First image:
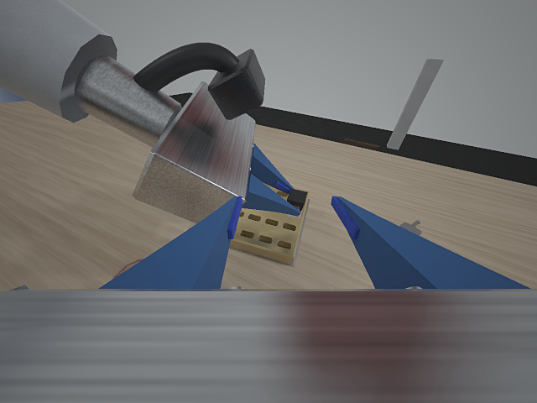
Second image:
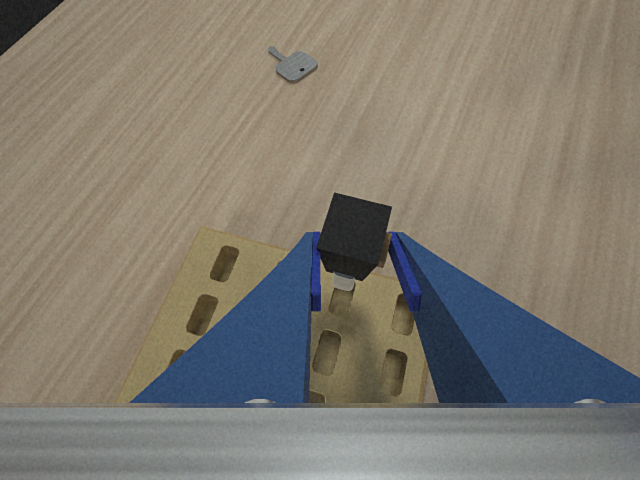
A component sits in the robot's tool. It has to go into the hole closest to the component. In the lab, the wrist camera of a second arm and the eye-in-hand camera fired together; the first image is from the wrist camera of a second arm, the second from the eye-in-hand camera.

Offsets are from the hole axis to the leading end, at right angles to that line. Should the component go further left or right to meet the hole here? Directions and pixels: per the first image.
left
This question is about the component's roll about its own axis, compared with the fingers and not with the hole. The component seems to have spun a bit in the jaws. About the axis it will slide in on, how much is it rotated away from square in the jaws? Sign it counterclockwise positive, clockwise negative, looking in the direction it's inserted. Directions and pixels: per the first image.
-16°
